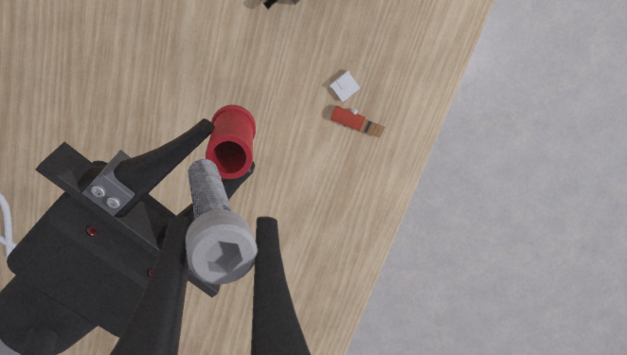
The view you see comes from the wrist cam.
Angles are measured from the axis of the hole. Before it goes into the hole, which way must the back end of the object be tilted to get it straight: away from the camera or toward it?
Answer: The back end must be tilted 3° away from the camera.
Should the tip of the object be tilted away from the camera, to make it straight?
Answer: No
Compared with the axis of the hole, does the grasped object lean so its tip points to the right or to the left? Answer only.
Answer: Left
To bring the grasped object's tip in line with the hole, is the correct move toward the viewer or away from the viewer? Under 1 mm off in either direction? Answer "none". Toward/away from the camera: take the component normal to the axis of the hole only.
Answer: Toward
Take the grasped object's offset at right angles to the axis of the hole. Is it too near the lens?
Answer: No
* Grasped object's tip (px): (203, 172)
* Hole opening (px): (229, 157)
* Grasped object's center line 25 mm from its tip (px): (209, 198)
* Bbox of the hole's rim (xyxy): [211, 141, 246, 173]
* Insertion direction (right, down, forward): [-0.08, -0.45, 0.89]
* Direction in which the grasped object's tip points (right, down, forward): [-0.25, -0.43, 0.87]
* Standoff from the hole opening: 2.1 mm
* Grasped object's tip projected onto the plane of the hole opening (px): (203, 170)
